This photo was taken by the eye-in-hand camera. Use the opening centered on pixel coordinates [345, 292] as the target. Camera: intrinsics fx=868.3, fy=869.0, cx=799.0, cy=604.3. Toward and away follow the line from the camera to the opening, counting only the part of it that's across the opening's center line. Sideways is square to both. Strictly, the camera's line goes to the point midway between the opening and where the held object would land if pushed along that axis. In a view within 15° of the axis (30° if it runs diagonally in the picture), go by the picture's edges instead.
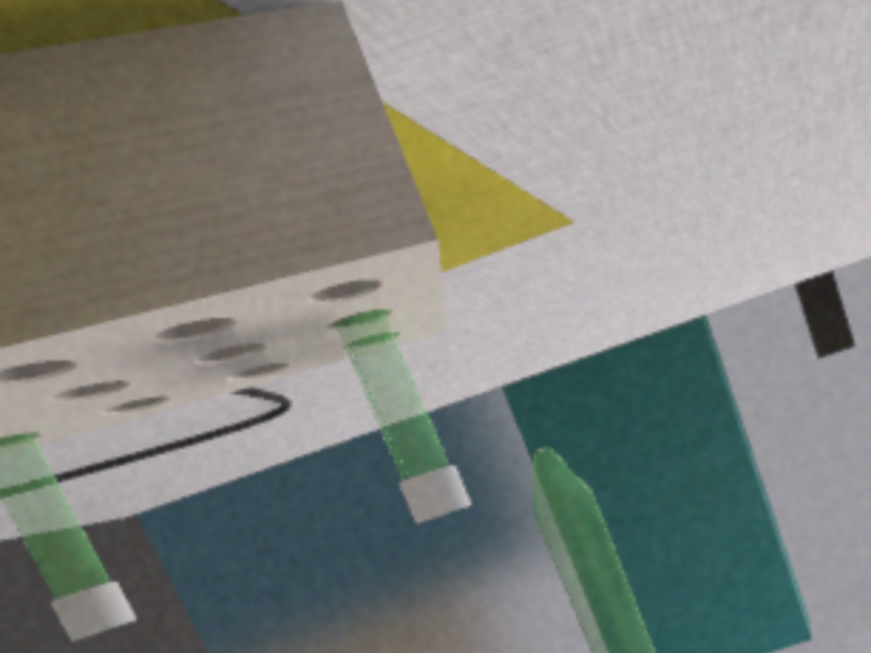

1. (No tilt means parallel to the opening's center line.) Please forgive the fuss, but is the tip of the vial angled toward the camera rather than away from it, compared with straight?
Yes
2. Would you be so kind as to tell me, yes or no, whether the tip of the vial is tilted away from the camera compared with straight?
No
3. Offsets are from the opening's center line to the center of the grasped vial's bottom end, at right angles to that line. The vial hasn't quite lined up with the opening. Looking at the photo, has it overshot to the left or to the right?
It has overshot to the right.
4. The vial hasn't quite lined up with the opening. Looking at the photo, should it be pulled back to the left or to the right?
It should be pulled back to the left.
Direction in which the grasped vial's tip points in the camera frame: [-0.29, -0.90, -0.32]
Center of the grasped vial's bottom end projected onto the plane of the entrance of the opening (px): (444, 204)
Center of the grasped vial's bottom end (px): (541, 449)
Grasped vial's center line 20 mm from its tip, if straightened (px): (586, 561)
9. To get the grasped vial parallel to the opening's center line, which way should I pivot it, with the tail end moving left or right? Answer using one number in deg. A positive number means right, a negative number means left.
-1
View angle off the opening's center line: 77°
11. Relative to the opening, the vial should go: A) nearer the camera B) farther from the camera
B
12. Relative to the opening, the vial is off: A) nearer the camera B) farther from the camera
A
